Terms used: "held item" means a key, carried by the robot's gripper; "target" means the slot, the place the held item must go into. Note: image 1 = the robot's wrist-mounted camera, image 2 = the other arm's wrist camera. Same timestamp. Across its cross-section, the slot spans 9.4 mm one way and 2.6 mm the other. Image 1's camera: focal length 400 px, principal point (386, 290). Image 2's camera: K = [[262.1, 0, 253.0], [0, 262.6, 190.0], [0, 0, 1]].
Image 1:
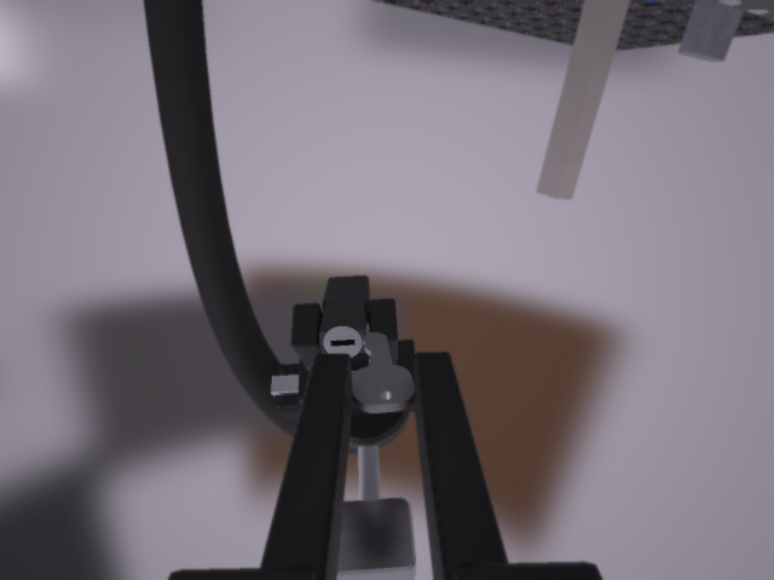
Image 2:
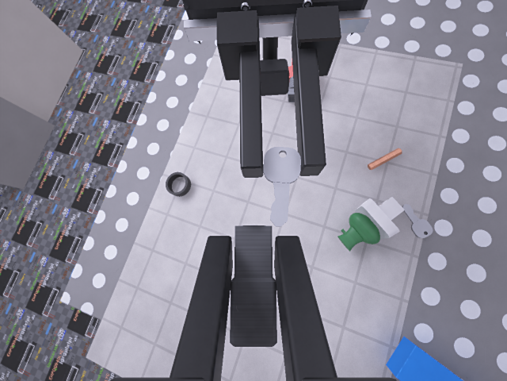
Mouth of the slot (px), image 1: (342, 342)
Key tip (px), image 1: (373, 334)
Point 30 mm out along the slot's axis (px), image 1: (336, 394)
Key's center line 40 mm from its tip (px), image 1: (386, 406)
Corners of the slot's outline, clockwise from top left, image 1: (330, 340), (354, 339), (355, 344), (331, 346)
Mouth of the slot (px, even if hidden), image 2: (253, 226)
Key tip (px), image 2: (278, 226)
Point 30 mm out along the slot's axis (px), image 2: (253, 166)
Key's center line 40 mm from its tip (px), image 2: (282, 149)
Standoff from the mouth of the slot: 0.3 mm
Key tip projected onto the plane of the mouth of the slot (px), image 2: (278, 226)
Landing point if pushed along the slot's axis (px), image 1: (373, 334)

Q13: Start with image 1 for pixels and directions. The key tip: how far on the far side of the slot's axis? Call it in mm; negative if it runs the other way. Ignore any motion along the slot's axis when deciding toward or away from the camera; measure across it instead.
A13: -4.5

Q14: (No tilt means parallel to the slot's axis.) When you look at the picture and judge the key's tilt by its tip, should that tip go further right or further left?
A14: The tip should go further right.

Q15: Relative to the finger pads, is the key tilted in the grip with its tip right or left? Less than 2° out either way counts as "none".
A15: Left

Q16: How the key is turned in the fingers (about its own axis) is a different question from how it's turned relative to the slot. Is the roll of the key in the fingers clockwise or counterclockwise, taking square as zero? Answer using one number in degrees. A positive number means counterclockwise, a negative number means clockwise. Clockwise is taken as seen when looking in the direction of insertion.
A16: 0

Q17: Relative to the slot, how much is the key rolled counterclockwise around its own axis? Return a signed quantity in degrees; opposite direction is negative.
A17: -3

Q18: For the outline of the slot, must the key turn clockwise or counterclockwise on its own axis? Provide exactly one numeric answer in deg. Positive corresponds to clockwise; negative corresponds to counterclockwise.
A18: -3

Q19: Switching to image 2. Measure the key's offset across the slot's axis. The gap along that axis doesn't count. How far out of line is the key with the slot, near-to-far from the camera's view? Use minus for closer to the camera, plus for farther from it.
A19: +3.6 mm

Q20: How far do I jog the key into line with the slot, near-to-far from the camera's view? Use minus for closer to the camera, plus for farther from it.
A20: -3.6 mm
